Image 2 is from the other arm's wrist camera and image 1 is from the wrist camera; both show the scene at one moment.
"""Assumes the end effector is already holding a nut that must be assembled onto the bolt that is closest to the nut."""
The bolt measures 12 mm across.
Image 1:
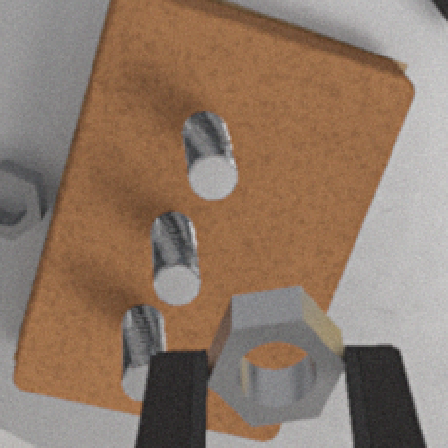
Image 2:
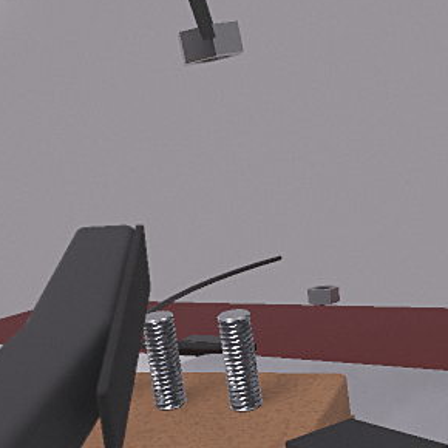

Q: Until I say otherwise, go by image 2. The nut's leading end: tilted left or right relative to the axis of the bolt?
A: Right
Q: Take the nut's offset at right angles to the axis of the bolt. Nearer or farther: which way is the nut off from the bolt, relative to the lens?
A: Nearer
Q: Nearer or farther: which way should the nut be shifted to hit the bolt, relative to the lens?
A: Farther
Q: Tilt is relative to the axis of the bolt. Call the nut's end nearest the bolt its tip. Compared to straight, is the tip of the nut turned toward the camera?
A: Yes
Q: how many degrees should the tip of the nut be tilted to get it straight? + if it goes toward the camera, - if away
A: -6°
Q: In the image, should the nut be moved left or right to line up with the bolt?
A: Left
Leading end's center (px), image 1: [274, 338]
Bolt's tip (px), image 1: [213, 178]
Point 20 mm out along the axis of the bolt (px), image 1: [219, 210]
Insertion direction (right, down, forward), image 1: [-0.14, -0.47, 0.87]
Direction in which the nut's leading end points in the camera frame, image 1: [-0.05, -0.54, 0.84]
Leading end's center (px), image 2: [213, 59]
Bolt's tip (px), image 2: [233, 314]
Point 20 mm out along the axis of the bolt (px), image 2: [225, 259]
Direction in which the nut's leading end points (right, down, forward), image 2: [0.20, 0.98, 0.09]
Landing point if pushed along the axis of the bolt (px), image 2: [249, 315]
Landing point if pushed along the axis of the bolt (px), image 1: [230, 154]
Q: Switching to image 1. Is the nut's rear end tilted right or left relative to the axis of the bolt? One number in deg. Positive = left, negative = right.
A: 6
